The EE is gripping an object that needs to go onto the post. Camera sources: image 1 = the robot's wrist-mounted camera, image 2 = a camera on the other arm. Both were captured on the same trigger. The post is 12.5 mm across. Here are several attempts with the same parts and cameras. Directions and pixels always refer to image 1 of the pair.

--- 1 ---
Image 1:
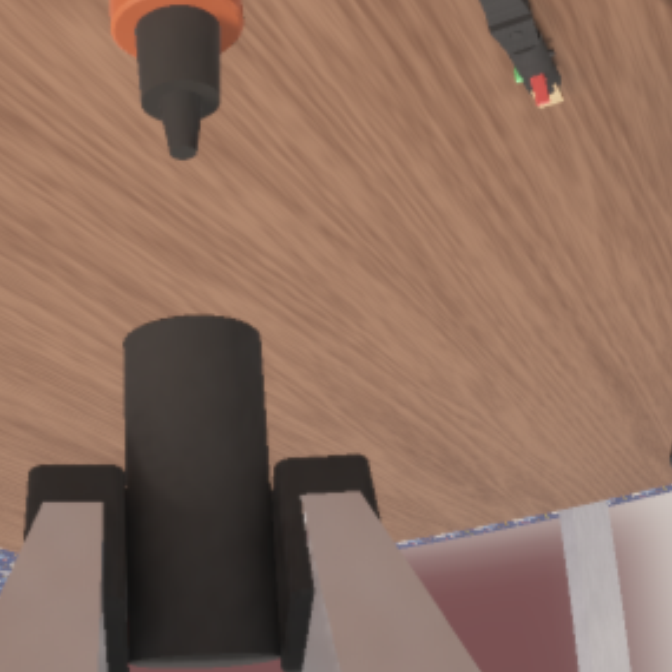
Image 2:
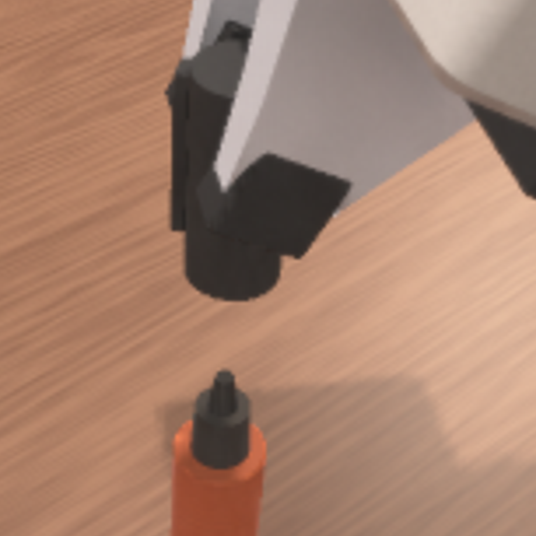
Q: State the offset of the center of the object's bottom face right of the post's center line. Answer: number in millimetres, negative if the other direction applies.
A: 0.0

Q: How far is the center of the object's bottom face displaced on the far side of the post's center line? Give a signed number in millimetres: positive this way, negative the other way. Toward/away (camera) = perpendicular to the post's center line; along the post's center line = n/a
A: 0.0

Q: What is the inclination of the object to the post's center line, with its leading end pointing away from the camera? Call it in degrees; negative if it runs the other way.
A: 0

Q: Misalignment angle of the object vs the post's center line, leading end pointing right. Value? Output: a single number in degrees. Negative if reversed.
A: 0

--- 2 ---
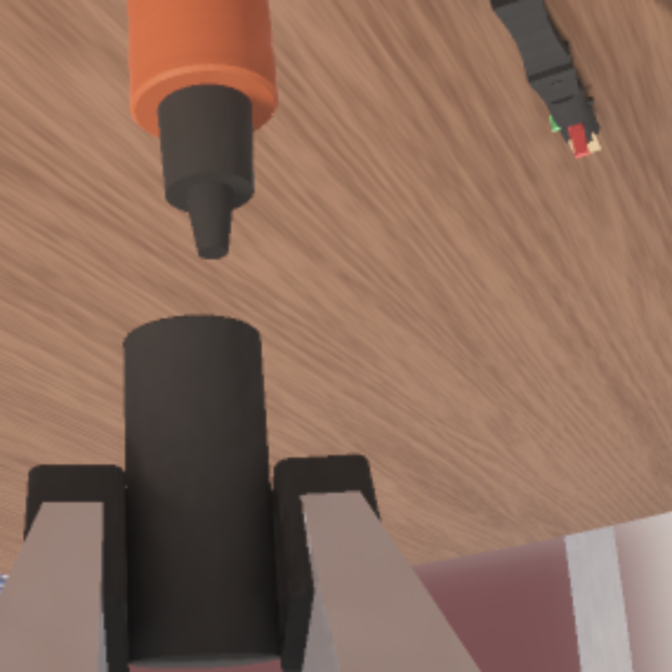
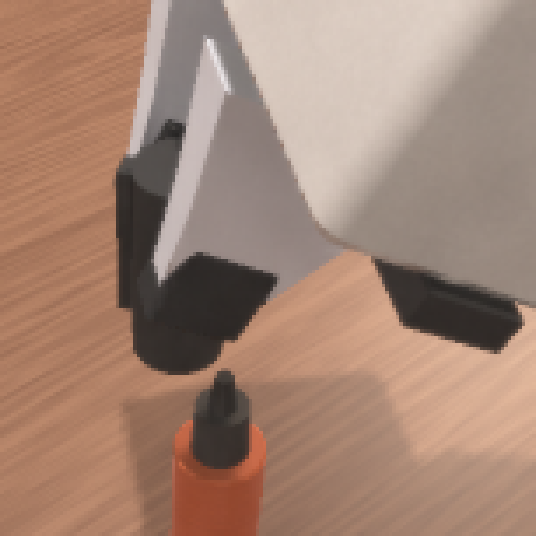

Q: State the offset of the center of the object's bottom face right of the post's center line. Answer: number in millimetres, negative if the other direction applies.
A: -3.1

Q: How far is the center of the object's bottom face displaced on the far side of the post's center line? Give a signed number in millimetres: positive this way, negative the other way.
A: +8.8

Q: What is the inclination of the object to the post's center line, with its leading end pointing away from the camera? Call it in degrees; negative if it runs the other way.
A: 0

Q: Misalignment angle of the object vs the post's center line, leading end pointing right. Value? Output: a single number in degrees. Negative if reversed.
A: 0

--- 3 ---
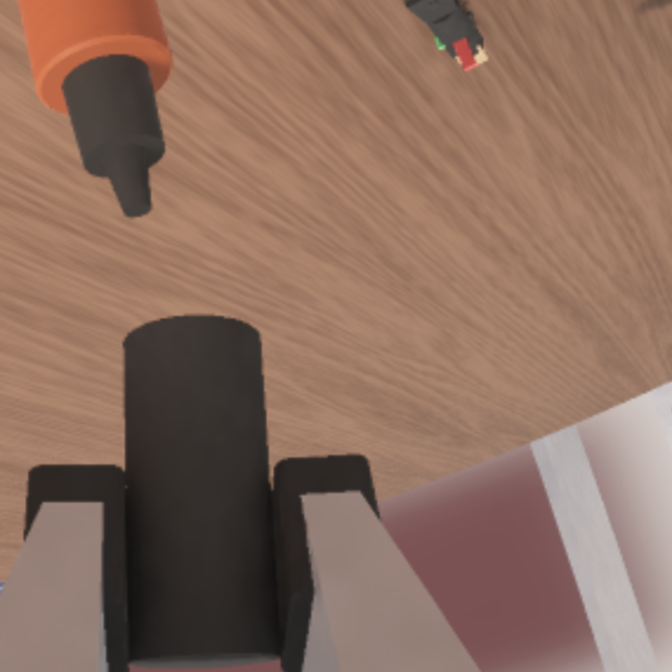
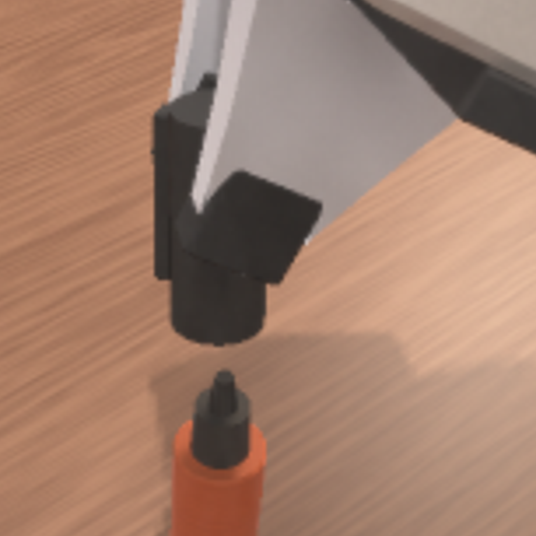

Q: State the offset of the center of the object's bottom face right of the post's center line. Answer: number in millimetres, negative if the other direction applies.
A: +2.7

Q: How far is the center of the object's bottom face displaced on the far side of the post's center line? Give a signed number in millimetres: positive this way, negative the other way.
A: +3.1

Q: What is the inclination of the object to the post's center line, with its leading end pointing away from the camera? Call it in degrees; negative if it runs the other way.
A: +2

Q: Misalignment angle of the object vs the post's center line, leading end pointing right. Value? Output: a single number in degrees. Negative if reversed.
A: +11

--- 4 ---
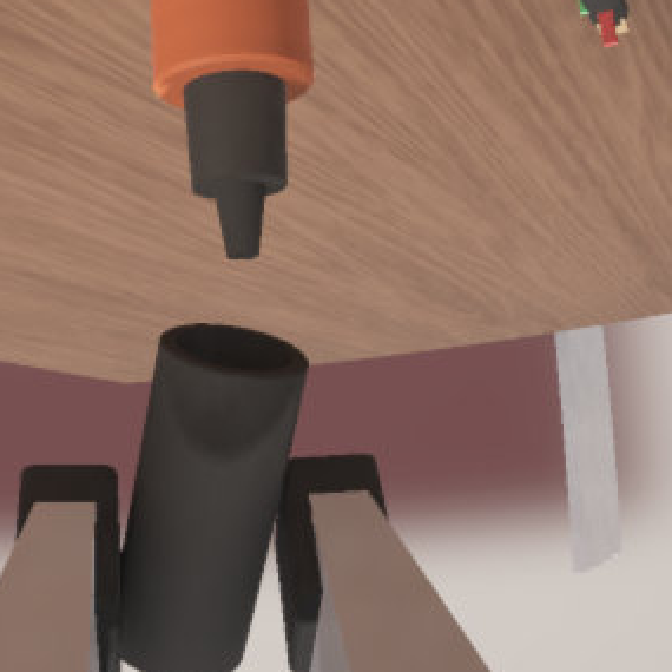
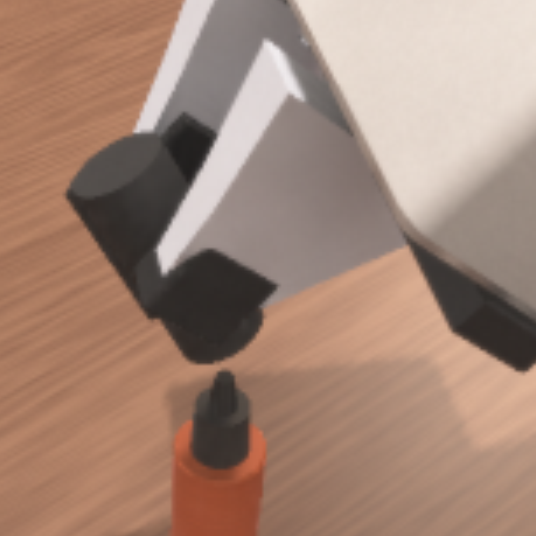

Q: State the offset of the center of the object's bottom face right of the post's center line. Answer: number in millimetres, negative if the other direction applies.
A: -1.4

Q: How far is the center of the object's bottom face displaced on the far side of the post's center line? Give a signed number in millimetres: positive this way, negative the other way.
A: +0.5

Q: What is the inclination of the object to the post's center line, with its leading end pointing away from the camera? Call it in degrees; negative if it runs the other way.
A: -27

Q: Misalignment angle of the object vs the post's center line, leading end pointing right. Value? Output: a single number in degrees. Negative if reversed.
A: +12

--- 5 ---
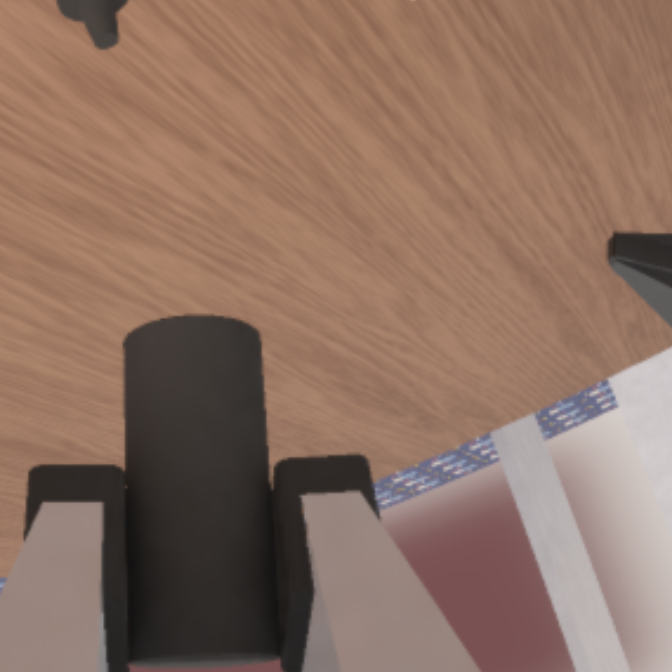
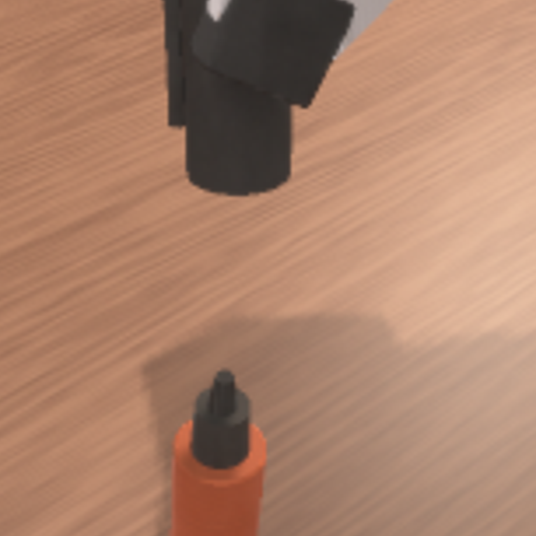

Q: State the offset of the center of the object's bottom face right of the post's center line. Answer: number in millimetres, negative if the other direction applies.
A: 0.0

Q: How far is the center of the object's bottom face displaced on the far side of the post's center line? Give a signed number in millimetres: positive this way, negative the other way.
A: 0.0

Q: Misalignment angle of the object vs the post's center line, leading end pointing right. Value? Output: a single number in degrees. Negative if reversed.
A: +13
